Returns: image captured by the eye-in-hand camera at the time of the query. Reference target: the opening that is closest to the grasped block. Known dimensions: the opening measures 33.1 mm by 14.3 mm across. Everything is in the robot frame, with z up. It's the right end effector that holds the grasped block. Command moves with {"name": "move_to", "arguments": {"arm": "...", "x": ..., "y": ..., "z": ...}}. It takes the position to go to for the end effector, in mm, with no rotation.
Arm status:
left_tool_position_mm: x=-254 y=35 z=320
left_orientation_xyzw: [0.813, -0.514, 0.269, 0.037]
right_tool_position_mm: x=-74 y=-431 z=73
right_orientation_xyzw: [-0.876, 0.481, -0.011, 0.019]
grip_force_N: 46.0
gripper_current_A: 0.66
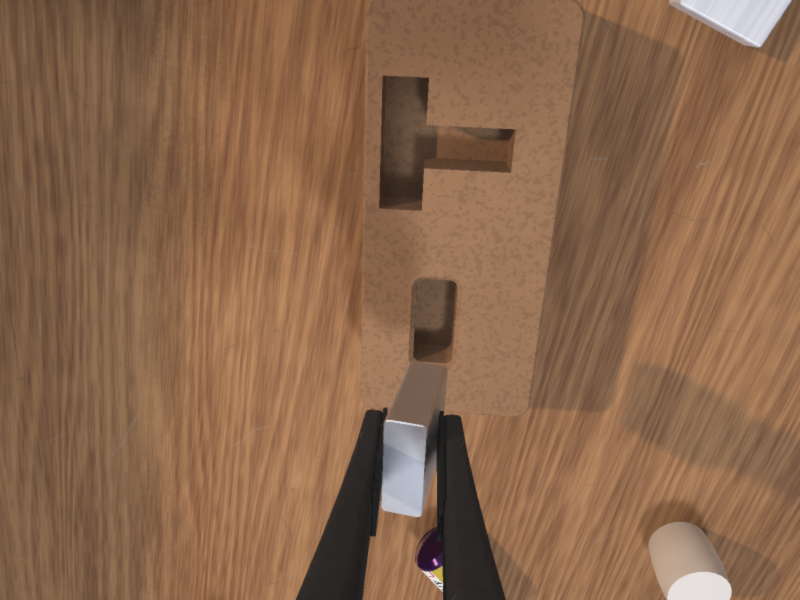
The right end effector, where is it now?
x=-74 y=-431 z=73
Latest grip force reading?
46.0 N
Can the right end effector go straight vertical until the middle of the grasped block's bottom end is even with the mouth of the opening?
{"name": "move_to", "arguments": {"arm": "right", "x": -74, "y": -431, "z": 31}}
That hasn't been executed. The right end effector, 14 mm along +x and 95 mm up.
{"name": "move_to", "arguments": {"arm": "right", "x": -60, "y": -431, "z": 168}}
